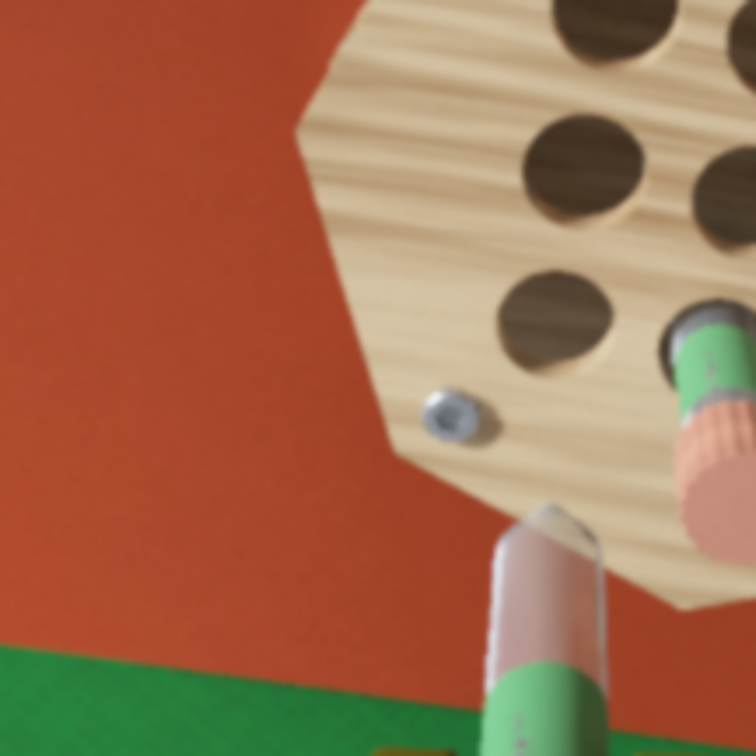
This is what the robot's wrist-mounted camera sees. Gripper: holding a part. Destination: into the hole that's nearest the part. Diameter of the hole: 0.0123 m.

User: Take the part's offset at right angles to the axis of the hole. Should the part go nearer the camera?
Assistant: Yes

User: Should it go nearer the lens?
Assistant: Yes

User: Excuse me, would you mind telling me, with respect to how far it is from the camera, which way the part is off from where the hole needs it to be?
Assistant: Too far from the camera
